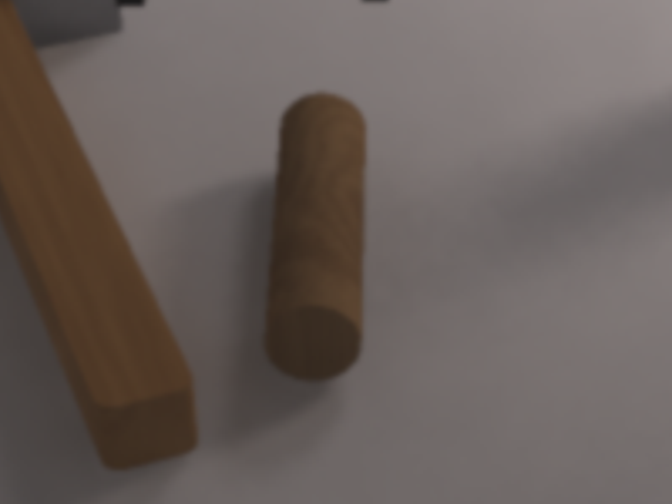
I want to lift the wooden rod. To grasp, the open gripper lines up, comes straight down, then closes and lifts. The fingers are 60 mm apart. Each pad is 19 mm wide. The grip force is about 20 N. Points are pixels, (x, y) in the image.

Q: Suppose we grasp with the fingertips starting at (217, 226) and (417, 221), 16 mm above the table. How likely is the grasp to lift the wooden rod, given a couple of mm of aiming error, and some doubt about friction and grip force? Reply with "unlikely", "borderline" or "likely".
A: likely
